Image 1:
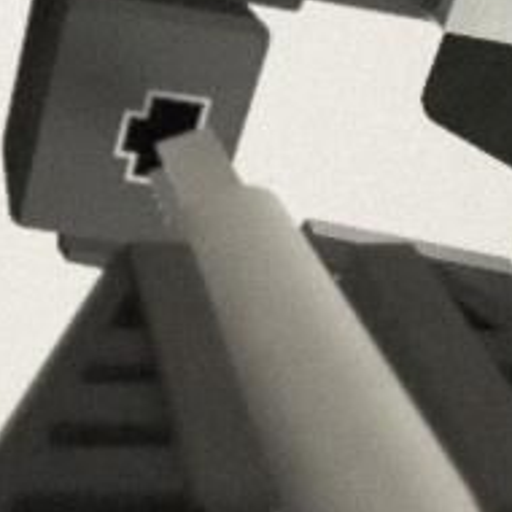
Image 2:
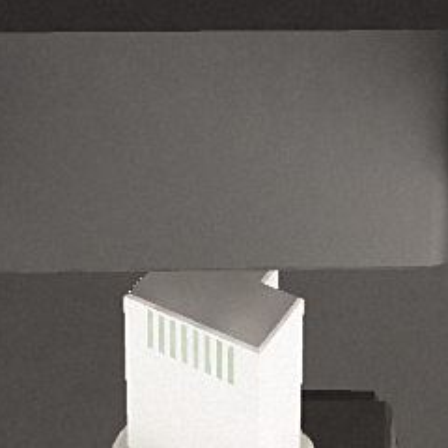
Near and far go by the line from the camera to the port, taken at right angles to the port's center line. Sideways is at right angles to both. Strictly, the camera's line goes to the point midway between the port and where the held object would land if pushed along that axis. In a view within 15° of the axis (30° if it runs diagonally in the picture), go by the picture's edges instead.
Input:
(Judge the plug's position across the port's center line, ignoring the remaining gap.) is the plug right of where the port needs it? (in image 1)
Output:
yes
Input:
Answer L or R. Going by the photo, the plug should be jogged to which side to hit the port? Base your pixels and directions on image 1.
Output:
L
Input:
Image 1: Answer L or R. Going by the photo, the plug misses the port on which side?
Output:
R
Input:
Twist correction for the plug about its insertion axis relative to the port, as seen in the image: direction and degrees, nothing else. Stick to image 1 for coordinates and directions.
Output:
clockwise 32°
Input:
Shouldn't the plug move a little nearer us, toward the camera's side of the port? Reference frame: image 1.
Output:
Yes
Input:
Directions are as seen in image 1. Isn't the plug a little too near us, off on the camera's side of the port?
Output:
No
